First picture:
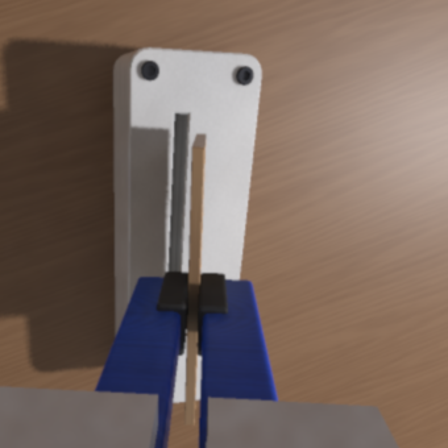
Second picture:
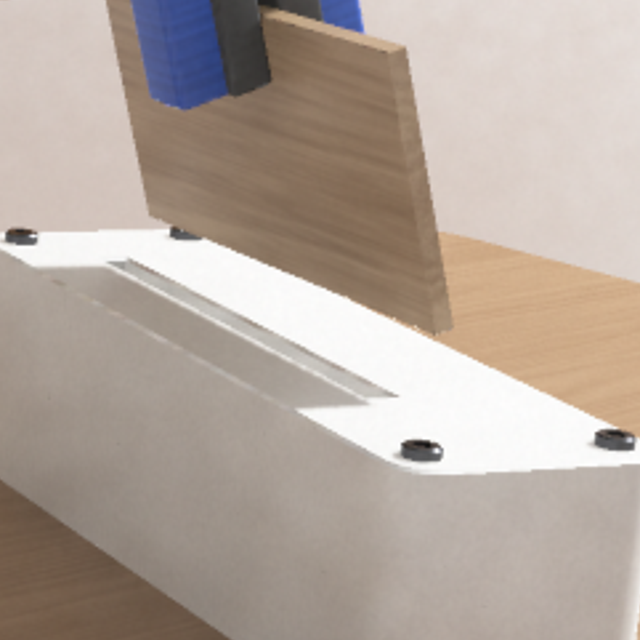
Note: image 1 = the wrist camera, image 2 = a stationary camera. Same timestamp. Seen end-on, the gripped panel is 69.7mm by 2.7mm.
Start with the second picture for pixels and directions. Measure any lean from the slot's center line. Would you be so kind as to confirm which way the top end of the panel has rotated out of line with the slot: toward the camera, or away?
Toward

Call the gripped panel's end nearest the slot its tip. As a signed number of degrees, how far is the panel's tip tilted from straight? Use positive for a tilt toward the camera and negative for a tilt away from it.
-9°

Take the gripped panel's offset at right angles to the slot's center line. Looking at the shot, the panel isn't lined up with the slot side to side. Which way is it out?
Right

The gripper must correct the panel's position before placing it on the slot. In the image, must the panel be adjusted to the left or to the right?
To the left

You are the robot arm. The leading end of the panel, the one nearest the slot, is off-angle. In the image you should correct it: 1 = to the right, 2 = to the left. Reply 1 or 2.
2

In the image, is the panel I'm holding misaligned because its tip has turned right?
Yes

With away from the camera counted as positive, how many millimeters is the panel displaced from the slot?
-0.8 mm

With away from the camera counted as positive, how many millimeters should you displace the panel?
0.8 mm

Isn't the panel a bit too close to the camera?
Yes

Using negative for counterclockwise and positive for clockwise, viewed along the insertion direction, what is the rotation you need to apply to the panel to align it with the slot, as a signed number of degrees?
+2°

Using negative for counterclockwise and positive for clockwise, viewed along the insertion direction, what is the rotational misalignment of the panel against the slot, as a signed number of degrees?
-2°

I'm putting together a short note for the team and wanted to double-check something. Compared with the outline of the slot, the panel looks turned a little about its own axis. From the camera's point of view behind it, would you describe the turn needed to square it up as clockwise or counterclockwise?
Clockwise
